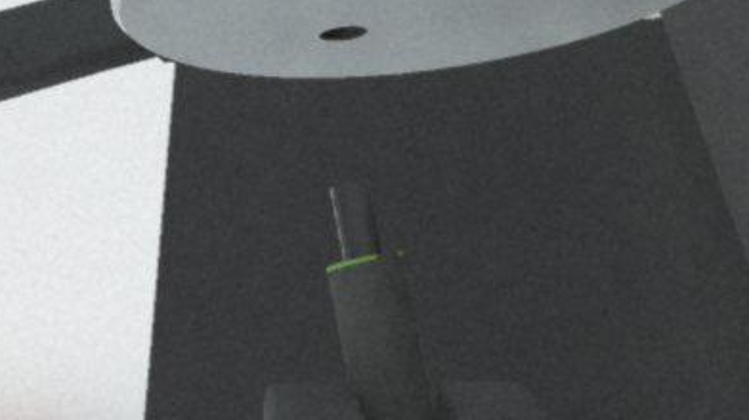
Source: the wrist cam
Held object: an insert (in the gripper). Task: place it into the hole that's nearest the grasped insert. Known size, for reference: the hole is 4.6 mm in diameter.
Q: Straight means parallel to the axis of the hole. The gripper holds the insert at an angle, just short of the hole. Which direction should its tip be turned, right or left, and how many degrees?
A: Right, 8 degrees
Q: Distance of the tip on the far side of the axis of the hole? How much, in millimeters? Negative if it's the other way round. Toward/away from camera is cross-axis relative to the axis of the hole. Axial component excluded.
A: 2.5
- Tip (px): (349, 185)
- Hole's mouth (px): (343, 33)
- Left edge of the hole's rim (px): (320, 36)
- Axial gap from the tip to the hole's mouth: 15.2 mm
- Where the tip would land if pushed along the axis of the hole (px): (341, 41)
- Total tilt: 8°
